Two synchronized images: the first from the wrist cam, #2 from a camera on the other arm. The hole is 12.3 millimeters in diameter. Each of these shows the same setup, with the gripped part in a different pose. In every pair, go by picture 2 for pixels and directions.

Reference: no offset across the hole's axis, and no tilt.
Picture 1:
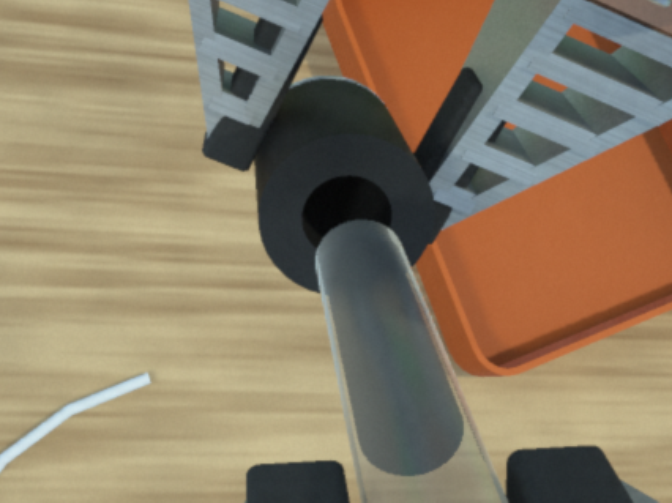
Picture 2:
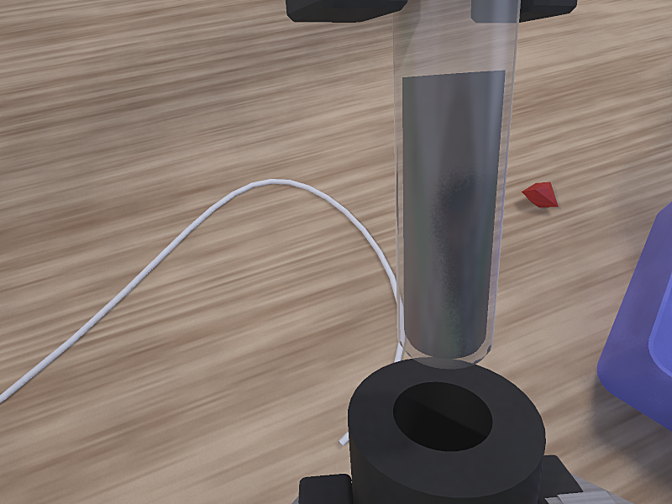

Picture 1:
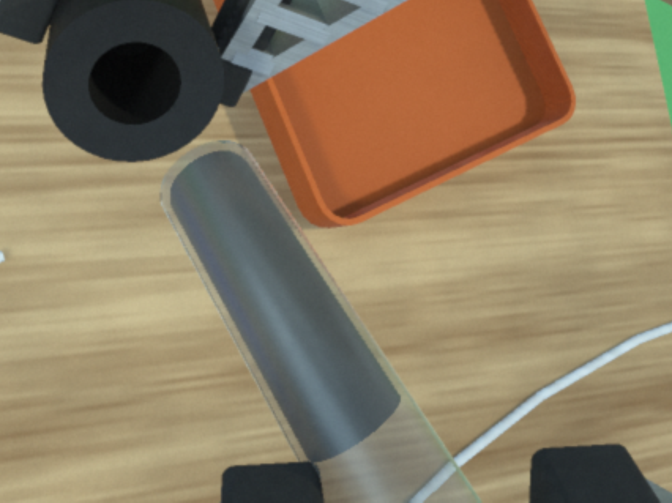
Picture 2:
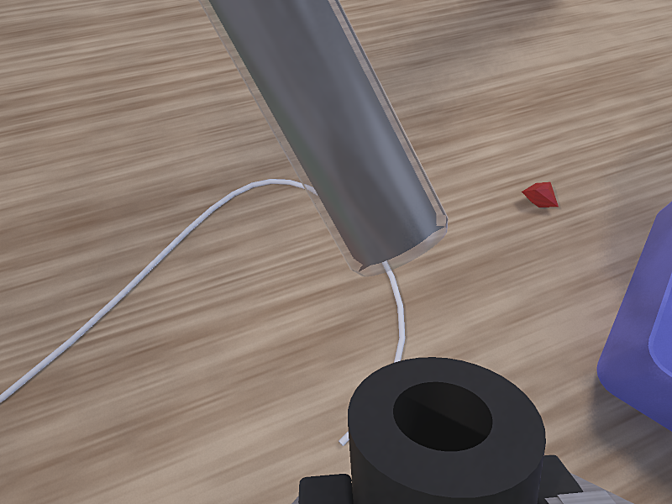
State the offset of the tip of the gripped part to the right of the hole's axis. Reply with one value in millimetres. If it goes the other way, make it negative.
-5

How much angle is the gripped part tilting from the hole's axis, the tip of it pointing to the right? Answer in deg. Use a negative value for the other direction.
27

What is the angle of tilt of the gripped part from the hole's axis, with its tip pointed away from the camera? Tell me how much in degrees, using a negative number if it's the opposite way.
-3

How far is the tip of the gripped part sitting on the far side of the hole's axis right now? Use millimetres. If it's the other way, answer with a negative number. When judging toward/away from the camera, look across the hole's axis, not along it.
-4

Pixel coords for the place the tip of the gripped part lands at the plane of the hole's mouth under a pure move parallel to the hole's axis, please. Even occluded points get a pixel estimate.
(403, 434)

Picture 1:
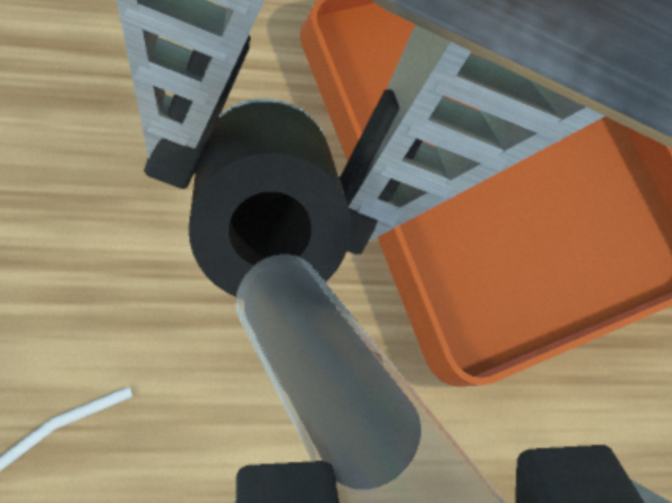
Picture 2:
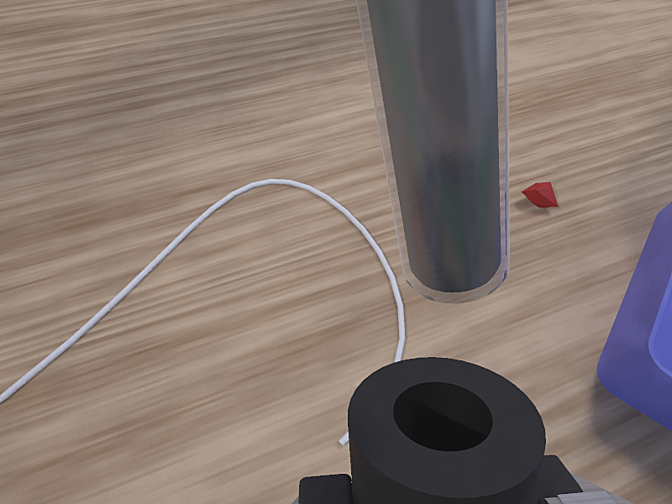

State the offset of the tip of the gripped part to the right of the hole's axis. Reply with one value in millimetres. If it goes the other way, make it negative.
1

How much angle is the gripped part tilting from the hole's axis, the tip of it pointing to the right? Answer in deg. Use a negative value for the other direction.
6

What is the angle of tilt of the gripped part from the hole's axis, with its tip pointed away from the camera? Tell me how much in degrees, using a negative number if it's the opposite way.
13

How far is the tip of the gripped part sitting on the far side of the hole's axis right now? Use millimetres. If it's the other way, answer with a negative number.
-1

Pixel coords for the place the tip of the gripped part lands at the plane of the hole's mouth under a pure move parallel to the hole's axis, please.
(449, 420)
